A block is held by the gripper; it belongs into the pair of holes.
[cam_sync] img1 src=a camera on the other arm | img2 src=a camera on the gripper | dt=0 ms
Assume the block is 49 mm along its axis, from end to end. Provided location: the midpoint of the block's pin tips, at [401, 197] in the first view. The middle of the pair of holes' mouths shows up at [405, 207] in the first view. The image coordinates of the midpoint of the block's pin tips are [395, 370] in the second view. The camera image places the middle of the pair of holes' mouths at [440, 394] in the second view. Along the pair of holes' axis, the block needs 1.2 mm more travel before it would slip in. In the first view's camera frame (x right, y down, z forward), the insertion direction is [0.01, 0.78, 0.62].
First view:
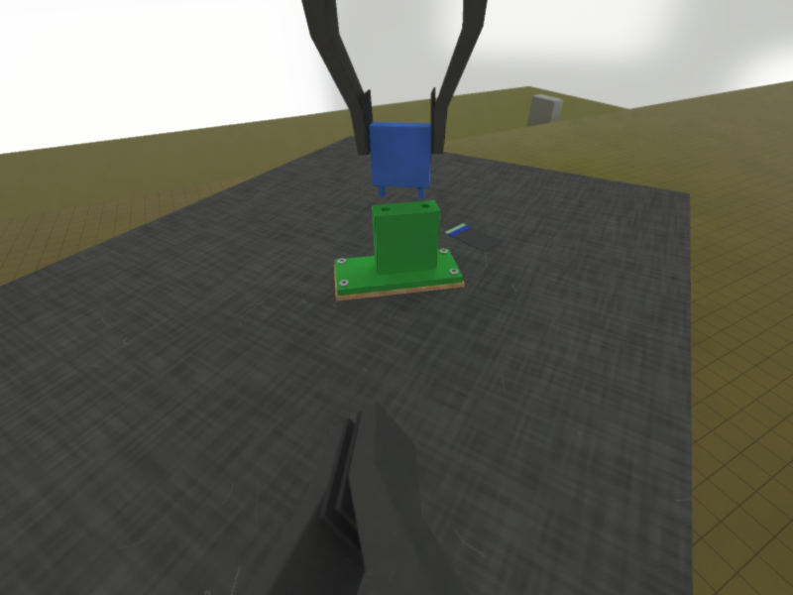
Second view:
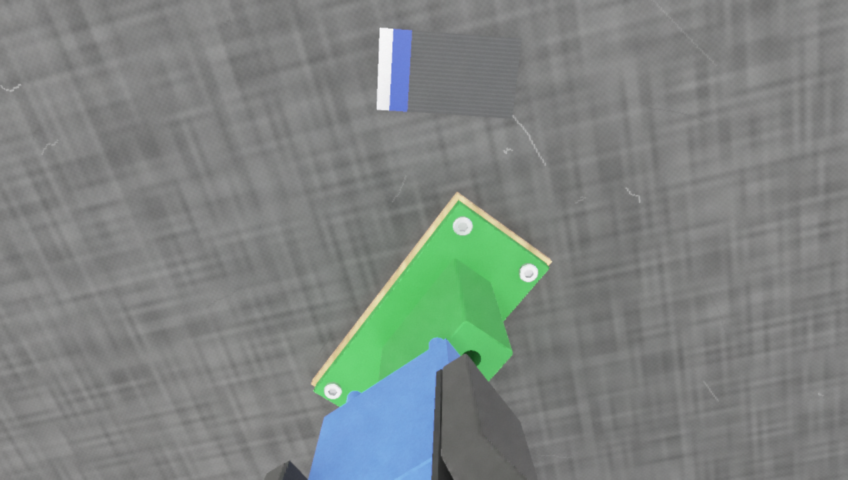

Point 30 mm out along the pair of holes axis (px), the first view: [405, 163]
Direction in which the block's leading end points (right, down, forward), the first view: [0.01, 0.78, 0.62]
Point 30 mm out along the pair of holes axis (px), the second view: [445, 470]
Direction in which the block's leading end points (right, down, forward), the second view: [-0.01, -0.34, 0.94]
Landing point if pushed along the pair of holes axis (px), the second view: [395, 368]
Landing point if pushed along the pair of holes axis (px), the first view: [401, 198]
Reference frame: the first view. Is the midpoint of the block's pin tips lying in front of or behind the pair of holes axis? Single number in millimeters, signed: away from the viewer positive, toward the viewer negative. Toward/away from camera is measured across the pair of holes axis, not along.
14.7
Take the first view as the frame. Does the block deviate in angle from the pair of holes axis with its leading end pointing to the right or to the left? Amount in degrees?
0°
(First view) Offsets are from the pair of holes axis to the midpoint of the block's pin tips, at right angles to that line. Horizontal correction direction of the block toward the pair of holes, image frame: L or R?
R
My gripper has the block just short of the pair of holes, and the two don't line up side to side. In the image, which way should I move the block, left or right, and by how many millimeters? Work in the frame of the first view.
Right, 3.1 mm
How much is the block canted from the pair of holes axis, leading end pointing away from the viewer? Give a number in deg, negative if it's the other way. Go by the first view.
0
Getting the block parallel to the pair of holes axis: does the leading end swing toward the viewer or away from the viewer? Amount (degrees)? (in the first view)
0°
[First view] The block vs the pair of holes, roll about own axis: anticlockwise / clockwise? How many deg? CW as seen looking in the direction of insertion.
Clockwise, 18°
